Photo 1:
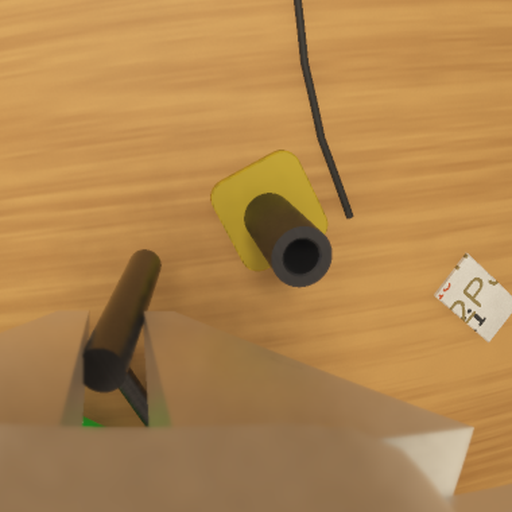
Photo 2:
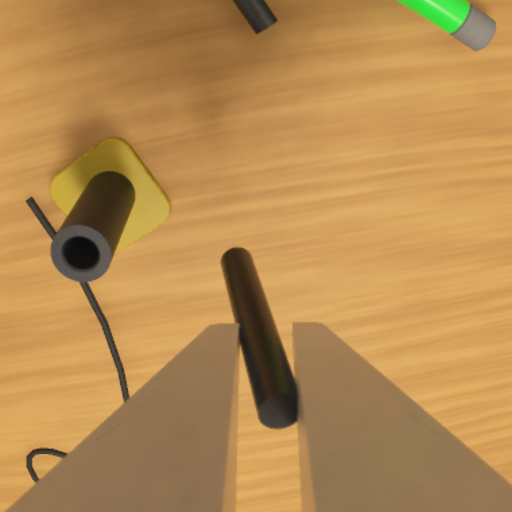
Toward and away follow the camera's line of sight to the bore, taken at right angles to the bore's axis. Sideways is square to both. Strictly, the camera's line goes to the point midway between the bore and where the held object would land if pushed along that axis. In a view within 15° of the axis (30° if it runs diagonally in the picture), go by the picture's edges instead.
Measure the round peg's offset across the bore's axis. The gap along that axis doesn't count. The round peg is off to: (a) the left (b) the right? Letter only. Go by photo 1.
a
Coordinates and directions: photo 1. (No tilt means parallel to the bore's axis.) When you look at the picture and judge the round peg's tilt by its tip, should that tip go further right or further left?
The tip should go further left.
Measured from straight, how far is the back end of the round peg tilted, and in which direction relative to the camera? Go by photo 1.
4°, toward the camera
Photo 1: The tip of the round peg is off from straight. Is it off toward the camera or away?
away
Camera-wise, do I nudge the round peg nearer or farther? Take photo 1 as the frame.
farther
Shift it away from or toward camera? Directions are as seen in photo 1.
Away
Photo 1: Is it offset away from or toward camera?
Toward
